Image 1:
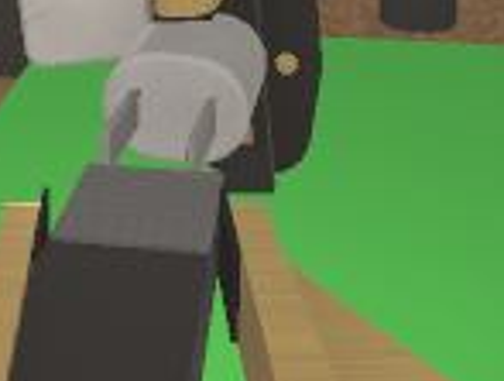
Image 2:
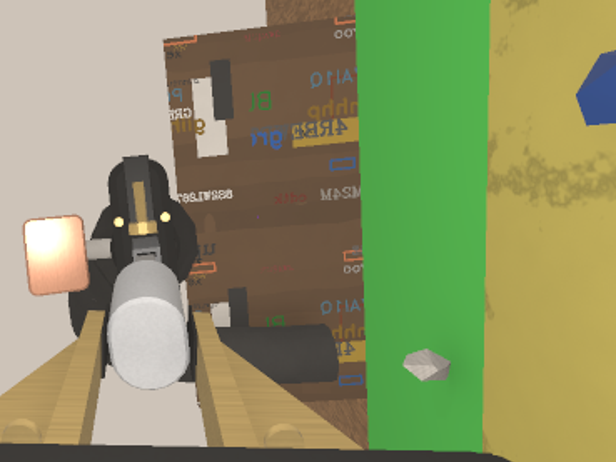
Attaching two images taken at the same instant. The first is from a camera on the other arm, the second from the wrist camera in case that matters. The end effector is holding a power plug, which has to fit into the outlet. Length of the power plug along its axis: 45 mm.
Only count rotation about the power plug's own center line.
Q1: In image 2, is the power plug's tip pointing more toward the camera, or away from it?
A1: Away

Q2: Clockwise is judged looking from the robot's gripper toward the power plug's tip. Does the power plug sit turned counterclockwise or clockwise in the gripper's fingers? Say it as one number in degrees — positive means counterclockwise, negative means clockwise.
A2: 8.2

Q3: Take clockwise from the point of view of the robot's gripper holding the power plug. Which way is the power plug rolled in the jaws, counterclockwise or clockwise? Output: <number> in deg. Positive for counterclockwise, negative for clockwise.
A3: 8.2

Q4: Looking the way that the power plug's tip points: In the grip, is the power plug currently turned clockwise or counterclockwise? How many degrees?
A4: 8.2° counterclockwise
